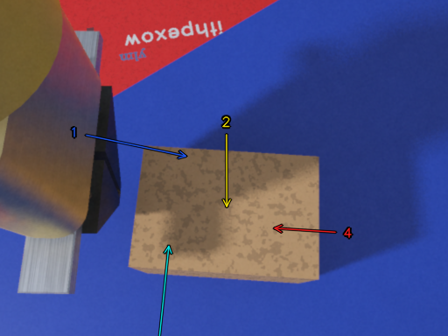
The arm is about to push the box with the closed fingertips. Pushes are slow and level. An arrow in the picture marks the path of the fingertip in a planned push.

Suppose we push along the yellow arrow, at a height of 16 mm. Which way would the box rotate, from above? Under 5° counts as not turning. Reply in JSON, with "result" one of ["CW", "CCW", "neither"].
{"result": "neither"}
